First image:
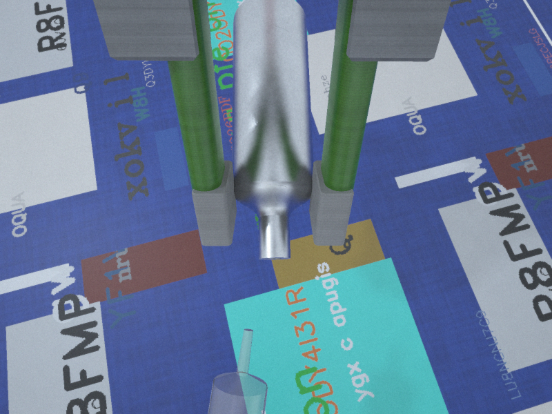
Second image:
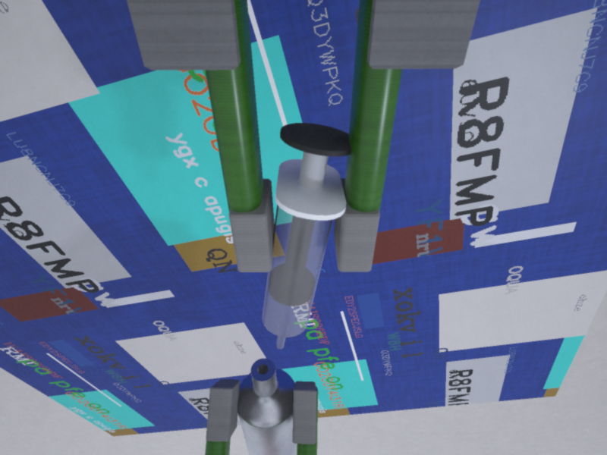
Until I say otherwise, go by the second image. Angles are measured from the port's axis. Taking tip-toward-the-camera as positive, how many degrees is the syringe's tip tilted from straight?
3 degrees
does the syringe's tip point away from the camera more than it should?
no
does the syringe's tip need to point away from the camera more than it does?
yes
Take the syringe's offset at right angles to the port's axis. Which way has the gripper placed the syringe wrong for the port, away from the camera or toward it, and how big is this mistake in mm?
Toward the camera, 5 mm.
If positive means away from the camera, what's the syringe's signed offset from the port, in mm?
-5 mm
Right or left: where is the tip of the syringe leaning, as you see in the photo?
left
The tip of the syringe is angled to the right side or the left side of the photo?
It is angled to the left side.
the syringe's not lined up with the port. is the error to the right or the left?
to the right
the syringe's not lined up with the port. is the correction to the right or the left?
to the left
